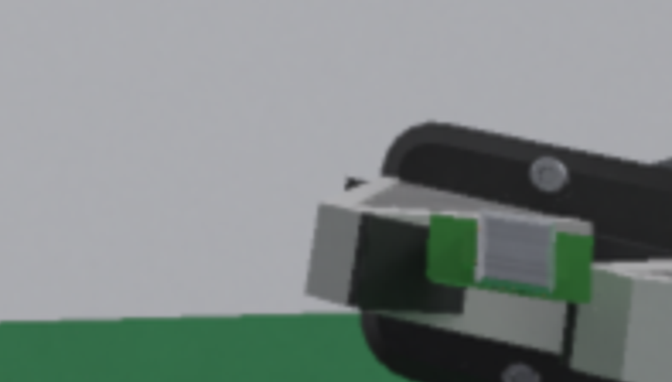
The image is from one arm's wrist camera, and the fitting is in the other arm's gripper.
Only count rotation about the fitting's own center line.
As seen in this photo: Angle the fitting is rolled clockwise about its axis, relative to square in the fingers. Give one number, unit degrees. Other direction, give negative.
-5.5

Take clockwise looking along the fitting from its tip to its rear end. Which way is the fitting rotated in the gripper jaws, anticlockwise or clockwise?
Anticlockwise

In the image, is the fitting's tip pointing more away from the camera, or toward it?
Toward
